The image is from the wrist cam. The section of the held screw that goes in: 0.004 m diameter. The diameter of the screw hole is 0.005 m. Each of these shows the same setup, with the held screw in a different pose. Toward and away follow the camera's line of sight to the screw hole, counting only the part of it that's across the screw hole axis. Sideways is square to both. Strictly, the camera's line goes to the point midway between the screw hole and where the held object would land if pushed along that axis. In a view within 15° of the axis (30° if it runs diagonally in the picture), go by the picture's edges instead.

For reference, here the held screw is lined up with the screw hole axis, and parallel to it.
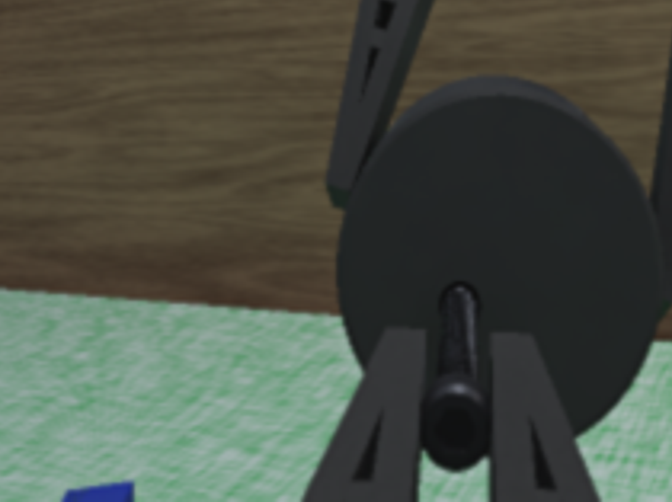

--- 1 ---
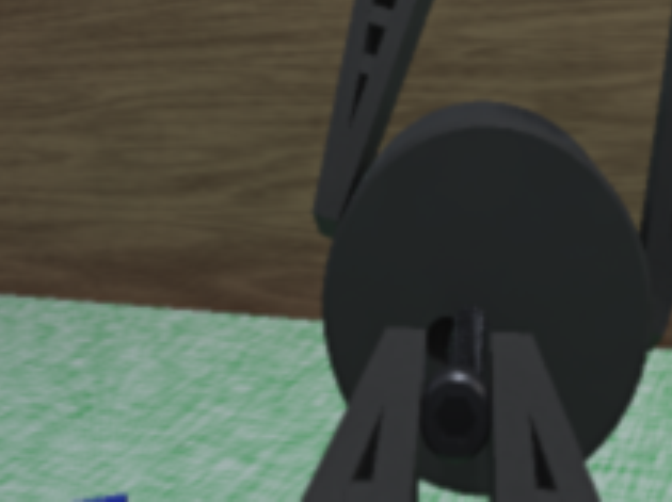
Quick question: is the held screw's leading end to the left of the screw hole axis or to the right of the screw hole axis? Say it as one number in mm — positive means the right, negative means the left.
+2.7

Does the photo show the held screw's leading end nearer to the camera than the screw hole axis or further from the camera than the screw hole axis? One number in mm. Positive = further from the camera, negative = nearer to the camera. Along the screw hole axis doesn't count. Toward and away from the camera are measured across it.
-1.8

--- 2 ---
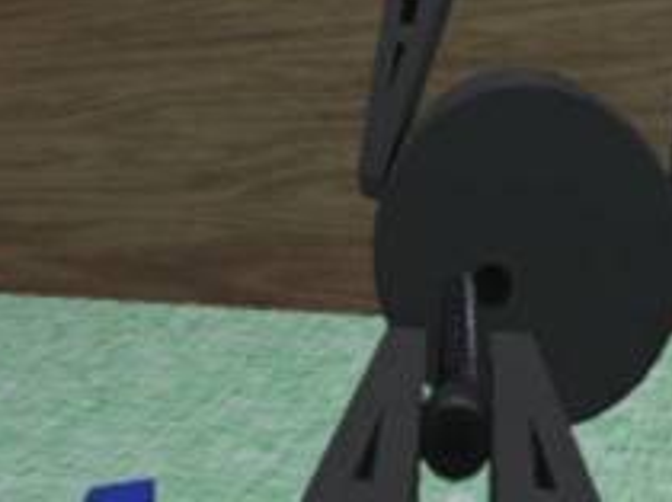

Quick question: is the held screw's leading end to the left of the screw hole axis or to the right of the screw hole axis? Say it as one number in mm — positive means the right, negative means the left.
-3.8

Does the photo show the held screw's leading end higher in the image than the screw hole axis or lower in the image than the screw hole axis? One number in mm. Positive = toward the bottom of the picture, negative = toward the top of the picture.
-1.2

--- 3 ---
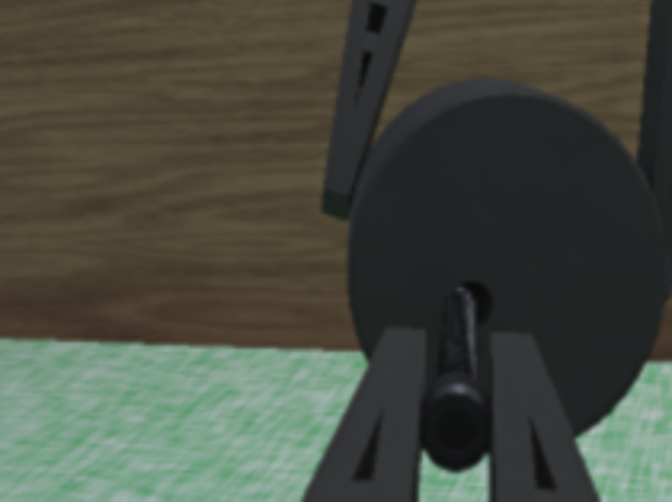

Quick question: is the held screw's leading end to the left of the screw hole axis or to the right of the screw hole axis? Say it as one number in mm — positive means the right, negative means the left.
-1.3

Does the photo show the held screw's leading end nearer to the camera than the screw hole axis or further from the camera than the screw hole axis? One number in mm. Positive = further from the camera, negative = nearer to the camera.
-0.7
